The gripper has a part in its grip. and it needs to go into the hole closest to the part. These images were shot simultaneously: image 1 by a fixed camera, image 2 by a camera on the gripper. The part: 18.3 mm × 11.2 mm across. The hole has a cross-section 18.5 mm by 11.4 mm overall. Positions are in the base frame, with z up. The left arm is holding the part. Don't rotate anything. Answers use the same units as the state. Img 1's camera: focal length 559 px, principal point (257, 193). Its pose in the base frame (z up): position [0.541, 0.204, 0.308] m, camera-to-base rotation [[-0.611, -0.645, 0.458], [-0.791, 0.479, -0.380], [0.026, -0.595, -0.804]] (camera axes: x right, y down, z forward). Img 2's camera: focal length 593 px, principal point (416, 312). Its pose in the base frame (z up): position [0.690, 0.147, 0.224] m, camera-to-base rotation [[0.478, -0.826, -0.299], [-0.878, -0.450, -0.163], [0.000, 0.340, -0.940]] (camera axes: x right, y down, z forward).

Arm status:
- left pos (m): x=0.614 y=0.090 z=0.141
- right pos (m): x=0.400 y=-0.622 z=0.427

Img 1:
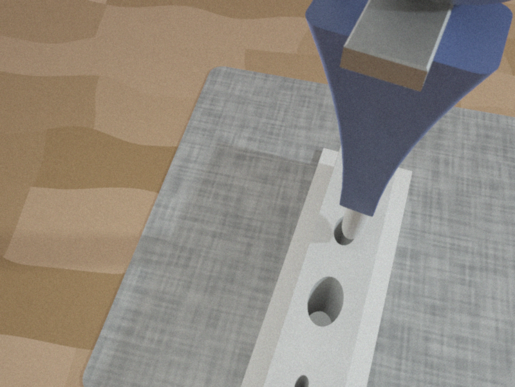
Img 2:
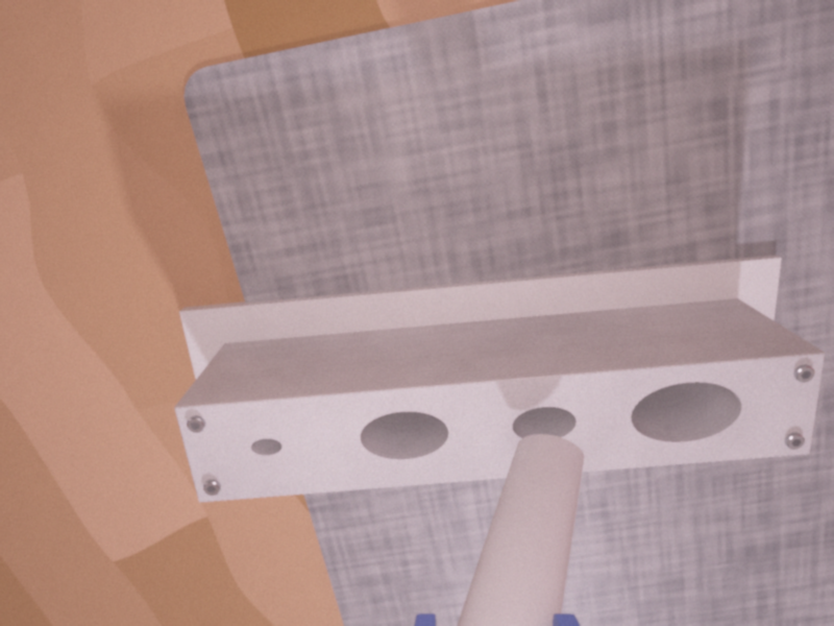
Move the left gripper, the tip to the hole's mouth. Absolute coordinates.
x=0.617 y=0.092 z=0.132
